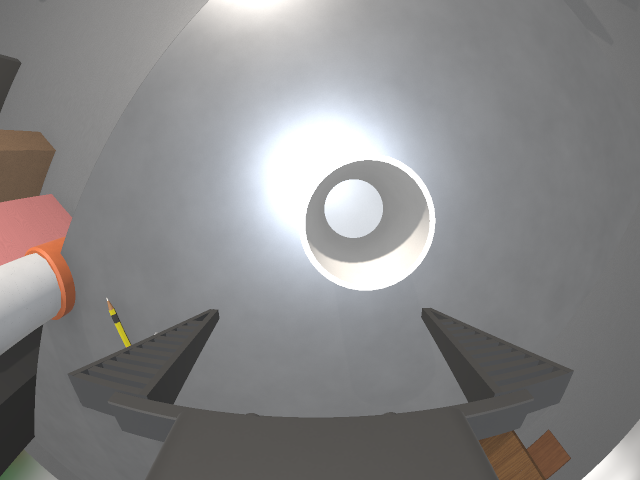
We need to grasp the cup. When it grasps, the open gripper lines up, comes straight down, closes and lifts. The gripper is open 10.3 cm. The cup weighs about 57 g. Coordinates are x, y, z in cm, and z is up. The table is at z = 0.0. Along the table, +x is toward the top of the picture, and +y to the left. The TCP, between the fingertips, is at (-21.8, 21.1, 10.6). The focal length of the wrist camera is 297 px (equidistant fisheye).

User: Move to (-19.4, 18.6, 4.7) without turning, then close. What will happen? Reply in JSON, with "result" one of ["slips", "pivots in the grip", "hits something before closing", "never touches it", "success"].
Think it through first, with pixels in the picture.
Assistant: Open fingertips: (279, 241) and (431, 240)
Their height above the table: 4.7 cm
Way in: clear.
The fingers overlap it by 3.1 cm from their tips.
Width at the pads: 7.1 cm
Once gripped, the pads press on it about 20° from head-on.
Weight: about 57 g
Center of mass: (359, 214), 1.7 cm horizontally from the middle of where it's gripped
The pads can hold that.
Answer: {"result": "success"}
